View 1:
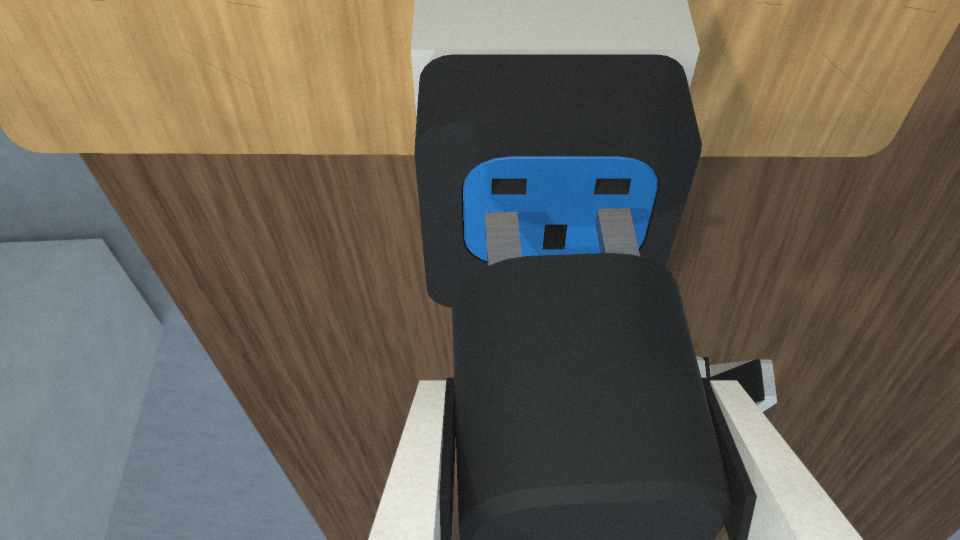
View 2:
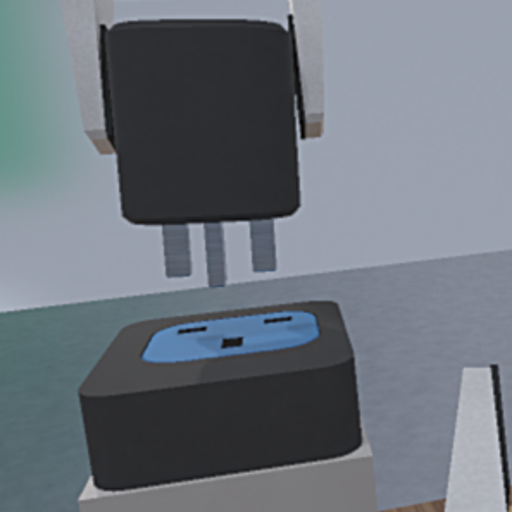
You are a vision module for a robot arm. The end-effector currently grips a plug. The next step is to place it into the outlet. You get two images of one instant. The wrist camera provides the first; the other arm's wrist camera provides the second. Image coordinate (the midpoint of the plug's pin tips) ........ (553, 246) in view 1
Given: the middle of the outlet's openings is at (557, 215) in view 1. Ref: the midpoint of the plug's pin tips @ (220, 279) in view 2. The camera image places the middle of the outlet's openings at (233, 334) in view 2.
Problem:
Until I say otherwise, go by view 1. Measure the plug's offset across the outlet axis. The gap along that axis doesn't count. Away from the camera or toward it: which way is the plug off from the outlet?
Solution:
toward
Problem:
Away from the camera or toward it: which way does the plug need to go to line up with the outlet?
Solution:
away
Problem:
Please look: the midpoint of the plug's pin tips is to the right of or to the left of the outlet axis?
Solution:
left
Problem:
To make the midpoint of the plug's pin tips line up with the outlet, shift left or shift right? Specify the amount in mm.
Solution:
1.4 mm right
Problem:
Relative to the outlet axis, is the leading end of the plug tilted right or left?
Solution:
left
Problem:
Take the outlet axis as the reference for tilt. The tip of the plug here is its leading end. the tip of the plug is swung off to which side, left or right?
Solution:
left
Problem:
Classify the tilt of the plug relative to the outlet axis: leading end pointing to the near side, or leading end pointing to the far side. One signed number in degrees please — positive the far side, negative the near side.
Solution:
1
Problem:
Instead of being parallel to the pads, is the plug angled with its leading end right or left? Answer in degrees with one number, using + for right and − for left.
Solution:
-3
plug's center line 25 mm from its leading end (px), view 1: (566, 348)
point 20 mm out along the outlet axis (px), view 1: (562, 289)
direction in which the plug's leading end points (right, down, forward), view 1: [-0.05, -0.78, 0.62]
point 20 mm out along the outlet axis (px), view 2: (224, 256)
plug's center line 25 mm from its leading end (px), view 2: (212, 181)
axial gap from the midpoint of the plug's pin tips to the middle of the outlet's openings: 13.3 mm
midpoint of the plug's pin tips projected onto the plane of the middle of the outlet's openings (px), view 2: (226, 329)
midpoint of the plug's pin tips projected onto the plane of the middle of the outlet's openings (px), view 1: (549, 198)
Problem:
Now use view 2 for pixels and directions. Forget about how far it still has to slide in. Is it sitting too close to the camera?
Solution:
No
